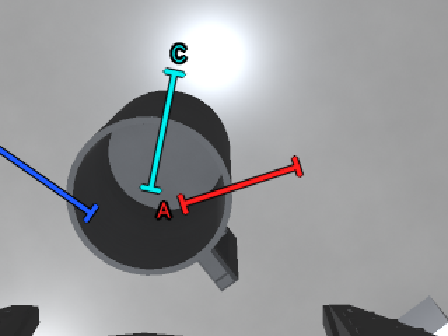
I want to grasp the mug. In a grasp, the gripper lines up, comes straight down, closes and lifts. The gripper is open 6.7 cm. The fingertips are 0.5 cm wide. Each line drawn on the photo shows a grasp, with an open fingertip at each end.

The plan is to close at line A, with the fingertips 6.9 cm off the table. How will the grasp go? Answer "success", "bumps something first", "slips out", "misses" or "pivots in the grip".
success
